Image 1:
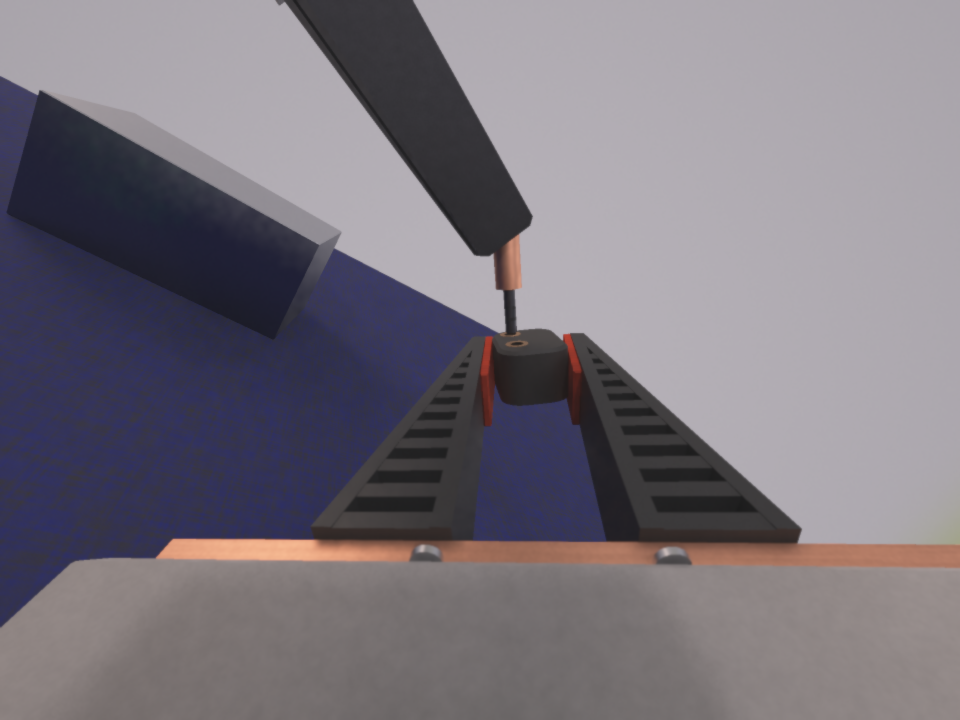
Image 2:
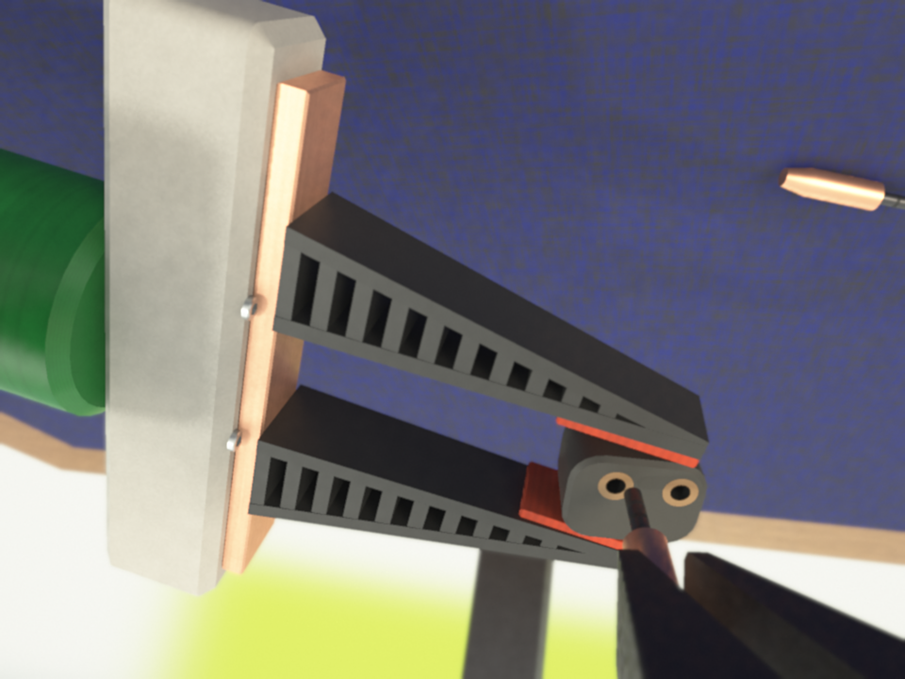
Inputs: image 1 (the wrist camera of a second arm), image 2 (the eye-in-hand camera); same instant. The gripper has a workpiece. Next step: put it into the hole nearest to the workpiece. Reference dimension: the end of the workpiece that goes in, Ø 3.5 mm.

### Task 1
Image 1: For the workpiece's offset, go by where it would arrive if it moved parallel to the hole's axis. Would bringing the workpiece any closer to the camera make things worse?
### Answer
No
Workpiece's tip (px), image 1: [511, 333]
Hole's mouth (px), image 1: [516, 343]
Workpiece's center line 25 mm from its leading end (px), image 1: [506, 250]
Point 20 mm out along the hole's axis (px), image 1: [513, 278]
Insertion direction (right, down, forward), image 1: [0.08, 0.95, 0.29]
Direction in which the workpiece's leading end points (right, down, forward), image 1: [0.08, 0.95, 0.29]
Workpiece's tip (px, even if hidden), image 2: [632, 492]
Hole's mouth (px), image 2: [615, 486]
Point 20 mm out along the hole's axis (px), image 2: [631, 560]
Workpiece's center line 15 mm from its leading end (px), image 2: [645, 548]
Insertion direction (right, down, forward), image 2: [0.07, -0.47, 0.88]
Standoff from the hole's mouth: 2.8 mm
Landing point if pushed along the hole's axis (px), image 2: [629, 483]
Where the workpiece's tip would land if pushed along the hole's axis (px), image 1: [512, 342]

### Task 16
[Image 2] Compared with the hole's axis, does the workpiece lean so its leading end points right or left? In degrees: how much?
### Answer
0 degrees
